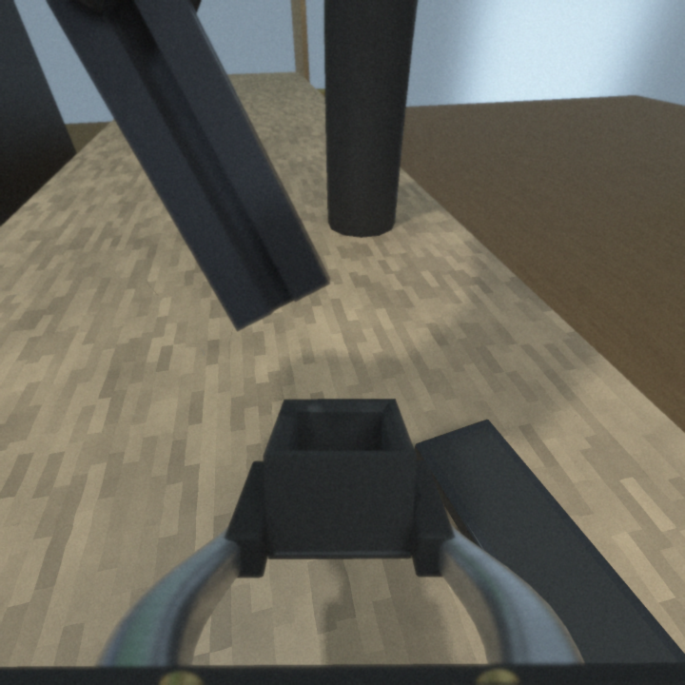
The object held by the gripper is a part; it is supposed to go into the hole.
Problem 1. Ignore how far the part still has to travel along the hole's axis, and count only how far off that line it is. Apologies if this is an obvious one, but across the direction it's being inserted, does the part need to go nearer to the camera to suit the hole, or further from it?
nearer
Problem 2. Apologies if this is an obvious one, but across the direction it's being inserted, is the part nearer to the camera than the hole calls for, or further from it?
further
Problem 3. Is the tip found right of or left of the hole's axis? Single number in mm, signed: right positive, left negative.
-11
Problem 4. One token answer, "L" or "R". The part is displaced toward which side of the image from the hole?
L
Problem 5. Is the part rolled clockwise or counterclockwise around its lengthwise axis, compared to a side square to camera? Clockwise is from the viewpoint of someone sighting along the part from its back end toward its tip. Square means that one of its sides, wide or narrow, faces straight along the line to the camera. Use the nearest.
Clockwise
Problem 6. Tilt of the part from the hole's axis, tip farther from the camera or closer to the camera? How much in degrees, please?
Closer, 2°
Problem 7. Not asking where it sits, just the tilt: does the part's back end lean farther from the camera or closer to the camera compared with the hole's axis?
Farther
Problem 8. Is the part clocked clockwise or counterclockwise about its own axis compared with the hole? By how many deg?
Counterclockwise, 1°
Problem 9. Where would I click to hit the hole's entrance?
(339, 422)
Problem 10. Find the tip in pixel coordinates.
(288, 301)
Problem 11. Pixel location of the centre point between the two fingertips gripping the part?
(109, 33)
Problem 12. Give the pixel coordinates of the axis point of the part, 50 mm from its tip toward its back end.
(161, 65)
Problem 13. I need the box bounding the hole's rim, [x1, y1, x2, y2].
[285, 404, 393, 446]
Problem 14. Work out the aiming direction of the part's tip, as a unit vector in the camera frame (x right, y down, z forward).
[0.45, 0.87, 0.21]
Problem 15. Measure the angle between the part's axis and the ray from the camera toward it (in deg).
87°
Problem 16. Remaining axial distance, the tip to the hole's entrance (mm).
27 mm
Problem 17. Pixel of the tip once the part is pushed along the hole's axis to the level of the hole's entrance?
(292, 418)
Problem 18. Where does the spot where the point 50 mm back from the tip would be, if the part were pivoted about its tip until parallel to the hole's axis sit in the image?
(280, 32)
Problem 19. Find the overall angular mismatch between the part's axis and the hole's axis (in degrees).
27°
